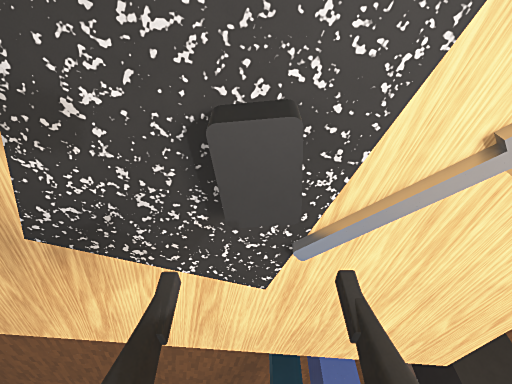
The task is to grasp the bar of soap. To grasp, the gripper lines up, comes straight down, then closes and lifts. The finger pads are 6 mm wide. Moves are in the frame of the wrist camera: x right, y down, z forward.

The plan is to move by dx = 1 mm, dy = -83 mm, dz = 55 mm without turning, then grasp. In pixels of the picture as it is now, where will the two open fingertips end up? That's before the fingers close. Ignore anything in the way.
(204, 123) and (312, 122)

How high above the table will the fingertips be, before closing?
11 mm

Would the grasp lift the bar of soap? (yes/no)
yes

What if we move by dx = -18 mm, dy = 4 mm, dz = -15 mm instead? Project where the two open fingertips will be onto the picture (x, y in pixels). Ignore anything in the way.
(125, 297) and (302, 296)

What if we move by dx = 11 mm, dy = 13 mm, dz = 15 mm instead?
(210, 293) and (349, 292)

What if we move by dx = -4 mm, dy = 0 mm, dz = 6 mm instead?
(174, 272) and (322, 271)

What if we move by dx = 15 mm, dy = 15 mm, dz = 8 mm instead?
(216, 303) and (362, 301)
